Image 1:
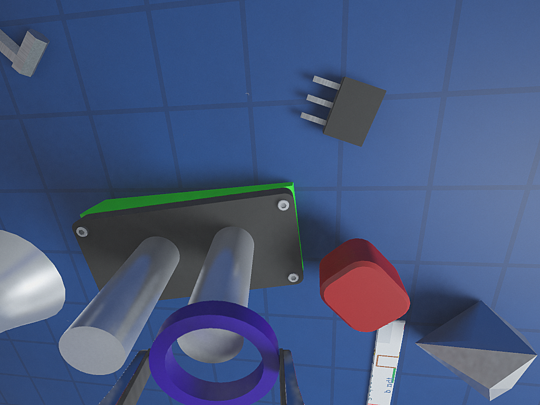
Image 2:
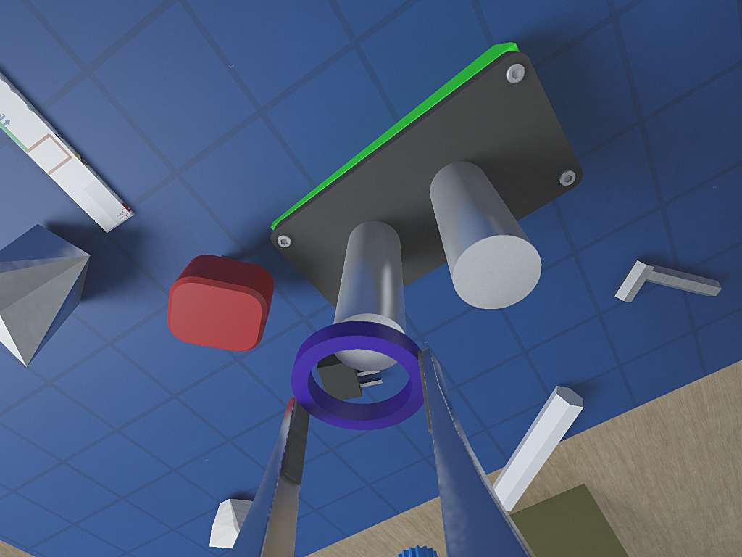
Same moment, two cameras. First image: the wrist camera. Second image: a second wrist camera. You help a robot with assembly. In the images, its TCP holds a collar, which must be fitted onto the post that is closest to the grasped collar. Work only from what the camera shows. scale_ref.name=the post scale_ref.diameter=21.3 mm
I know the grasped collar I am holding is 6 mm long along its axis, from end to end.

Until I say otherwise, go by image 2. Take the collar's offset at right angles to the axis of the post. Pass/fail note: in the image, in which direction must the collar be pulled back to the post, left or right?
Right

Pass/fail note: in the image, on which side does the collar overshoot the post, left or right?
Left

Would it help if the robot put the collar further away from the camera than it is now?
No

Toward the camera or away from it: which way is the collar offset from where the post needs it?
Away
